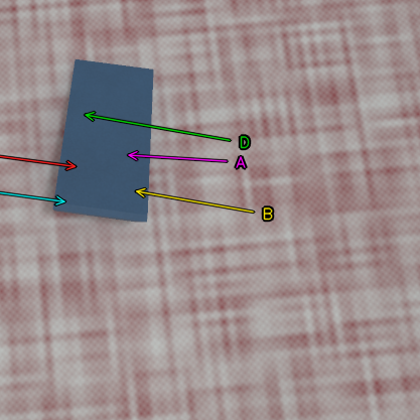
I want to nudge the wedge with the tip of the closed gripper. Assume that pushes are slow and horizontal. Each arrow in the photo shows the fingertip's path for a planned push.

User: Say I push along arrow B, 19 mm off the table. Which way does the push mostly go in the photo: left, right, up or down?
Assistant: left

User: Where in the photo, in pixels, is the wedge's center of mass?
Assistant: (103, 156)

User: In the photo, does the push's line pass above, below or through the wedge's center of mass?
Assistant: Below it

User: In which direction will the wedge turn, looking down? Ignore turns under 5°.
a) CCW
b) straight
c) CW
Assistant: c
